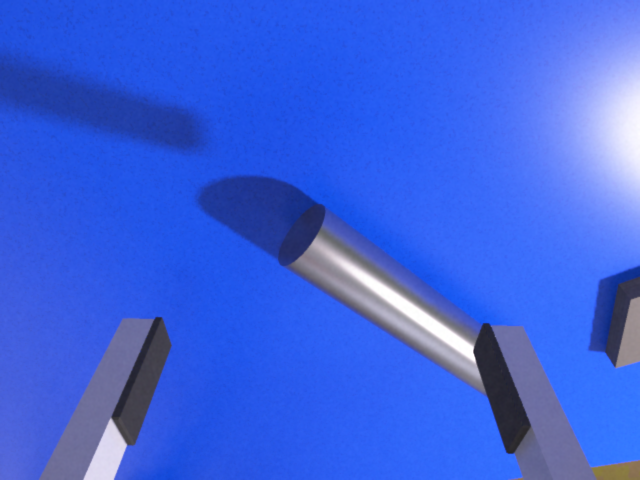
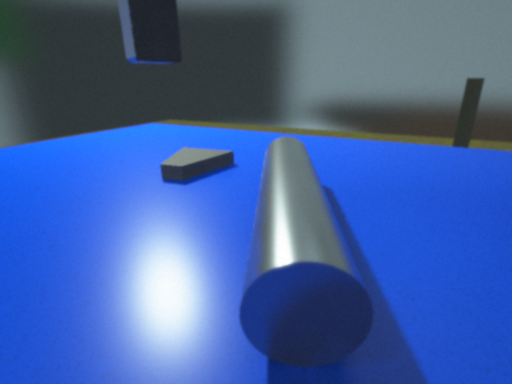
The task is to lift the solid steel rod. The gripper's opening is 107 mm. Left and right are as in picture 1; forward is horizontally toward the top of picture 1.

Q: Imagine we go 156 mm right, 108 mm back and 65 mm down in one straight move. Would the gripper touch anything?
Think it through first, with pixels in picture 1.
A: Path of the gripper's tip: (321, 333) to (570, 366)
Height above the table: 84 mm to 19 mm
After 150 mm, a finger hits the solid steel rod at (436, 351).
Answer: Yes.
